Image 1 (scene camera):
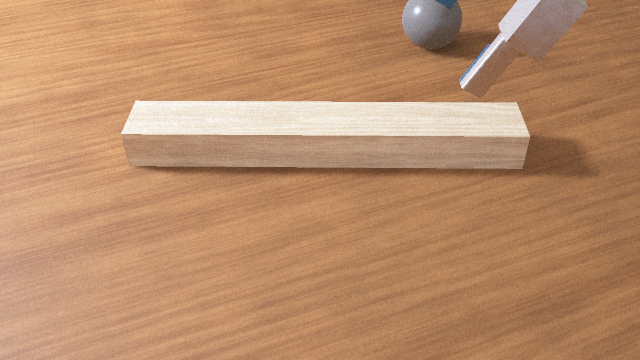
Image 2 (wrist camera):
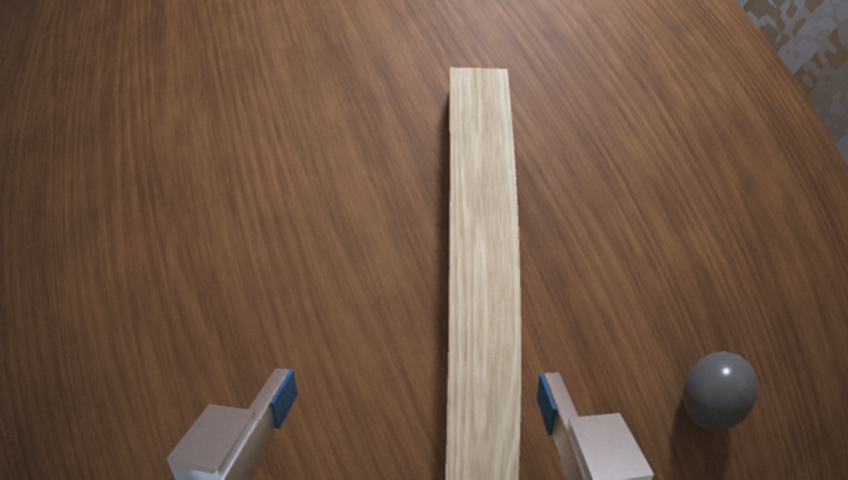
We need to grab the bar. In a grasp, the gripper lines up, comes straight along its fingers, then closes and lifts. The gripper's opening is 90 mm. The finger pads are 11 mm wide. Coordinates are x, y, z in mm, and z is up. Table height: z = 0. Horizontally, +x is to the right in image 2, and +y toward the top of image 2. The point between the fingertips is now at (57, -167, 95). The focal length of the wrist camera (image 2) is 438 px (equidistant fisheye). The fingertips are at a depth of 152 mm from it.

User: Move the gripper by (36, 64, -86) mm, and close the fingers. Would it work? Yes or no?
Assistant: Yes

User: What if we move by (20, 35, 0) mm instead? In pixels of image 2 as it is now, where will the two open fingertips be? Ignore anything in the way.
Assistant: (348, 293) and (584, 292)

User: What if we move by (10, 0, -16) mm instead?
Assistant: (332, 382) and (554, 382)

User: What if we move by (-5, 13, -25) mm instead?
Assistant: (304, 350) and (513, 353)

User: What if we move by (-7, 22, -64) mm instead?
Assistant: (323, 336) and (497, 338)
